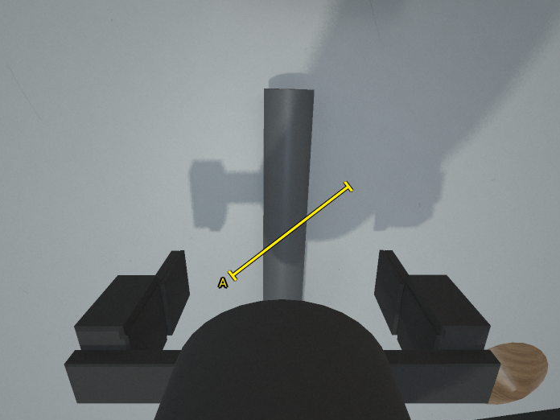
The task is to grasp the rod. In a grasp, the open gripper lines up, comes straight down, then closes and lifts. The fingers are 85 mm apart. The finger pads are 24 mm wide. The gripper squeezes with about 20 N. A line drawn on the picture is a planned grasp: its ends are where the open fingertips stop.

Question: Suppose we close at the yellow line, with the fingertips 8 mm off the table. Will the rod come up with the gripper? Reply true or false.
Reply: true
